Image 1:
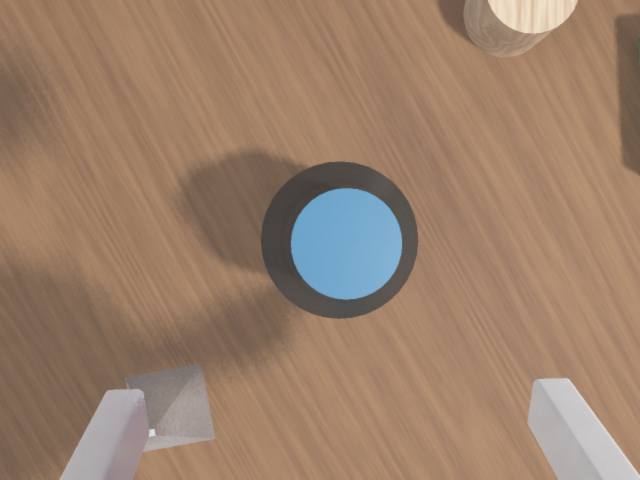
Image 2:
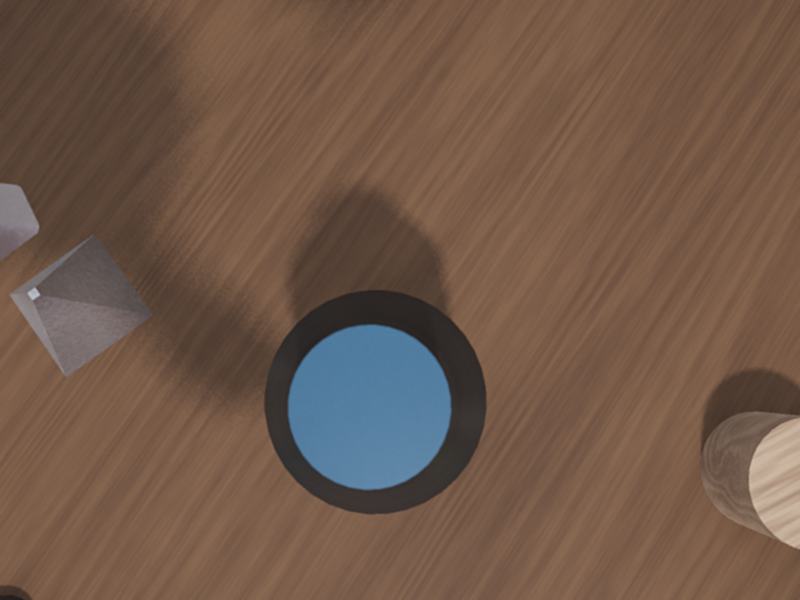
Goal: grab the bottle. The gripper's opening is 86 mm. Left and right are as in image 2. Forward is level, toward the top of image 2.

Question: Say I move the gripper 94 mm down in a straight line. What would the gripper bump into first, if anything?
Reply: Nothing
